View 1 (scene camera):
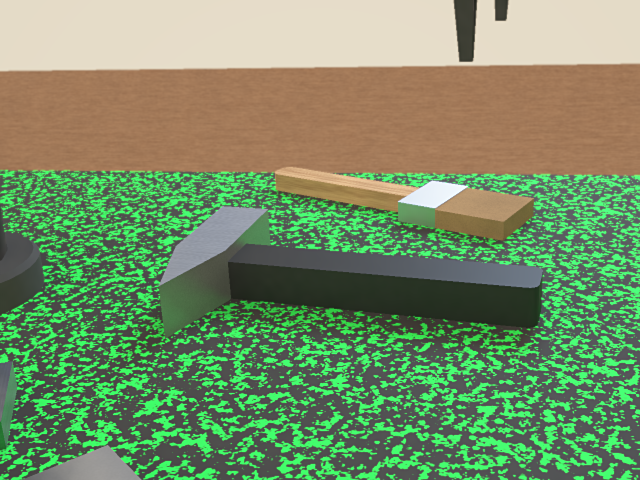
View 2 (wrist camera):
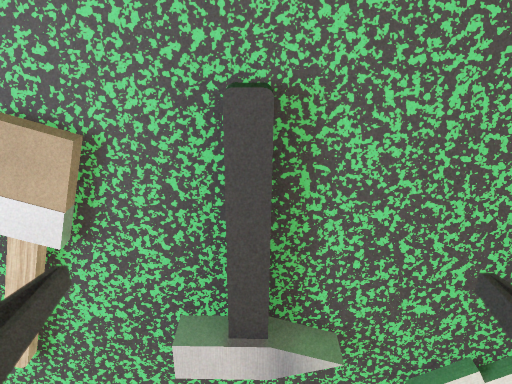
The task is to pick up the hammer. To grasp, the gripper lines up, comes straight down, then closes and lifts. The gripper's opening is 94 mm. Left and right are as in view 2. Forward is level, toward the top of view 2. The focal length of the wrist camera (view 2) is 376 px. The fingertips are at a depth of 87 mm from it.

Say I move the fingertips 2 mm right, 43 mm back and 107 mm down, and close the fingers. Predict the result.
The fingers miss it, and close on air.

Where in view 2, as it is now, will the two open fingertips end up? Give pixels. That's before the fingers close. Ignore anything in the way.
[181, 223] and [356, 226]
